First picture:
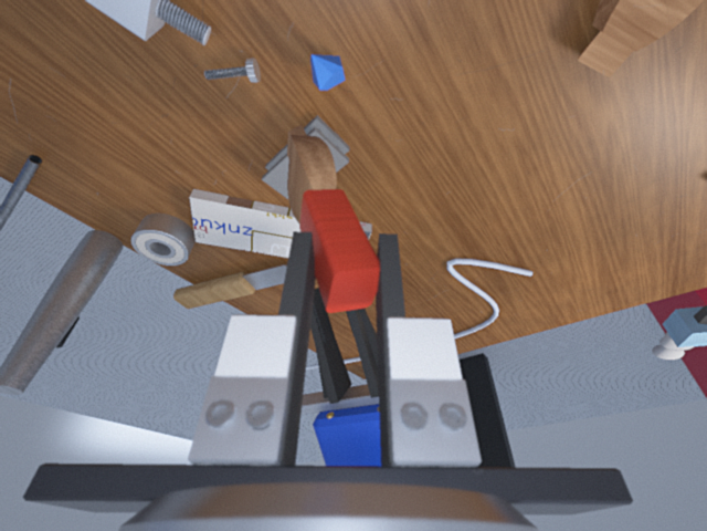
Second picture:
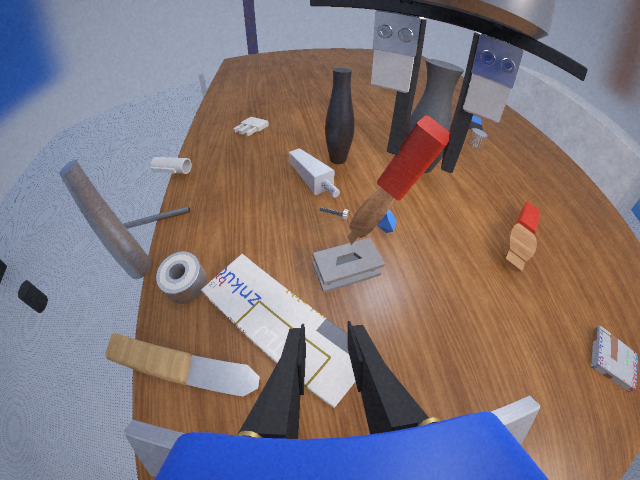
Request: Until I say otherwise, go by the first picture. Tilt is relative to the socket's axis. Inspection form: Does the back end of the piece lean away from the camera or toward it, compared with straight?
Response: The back end leans 7.0° toward the camera.

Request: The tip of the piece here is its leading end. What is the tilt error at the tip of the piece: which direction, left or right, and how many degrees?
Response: Left, 17.7°

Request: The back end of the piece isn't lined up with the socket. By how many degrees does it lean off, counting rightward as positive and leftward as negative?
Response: +17.7°

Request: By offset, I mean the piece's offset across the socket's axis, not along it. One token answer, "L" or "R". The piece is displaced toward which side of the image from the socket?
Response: L

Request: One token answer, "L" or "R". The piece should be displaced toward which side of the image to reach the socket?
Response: R

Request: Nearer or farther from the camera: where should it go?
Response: farther

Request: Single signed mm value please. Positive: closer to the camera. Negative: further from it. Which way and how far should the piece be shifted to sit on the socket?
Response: -17.7

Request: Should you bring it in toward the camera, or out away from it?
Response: Out away from it

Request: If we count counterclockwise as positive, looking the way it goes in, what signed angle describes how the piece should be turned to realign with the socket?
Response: -35.2°
